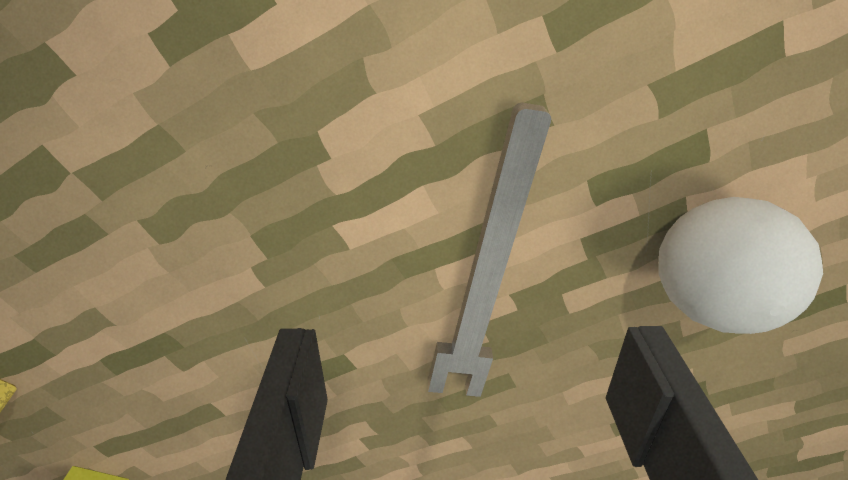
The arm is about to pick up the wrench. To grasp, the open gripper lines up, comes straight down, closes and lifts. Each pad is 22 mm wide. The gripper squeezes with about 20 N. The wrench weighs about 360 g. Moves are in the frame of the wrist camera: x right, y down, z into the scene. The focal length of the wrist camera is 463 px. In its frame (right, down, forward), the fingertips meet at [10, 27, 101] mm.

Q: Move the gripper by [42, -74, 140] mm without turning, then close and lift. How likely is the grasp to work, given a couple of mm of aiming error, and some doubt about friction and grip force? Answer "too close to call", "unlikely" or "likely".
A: too close to call
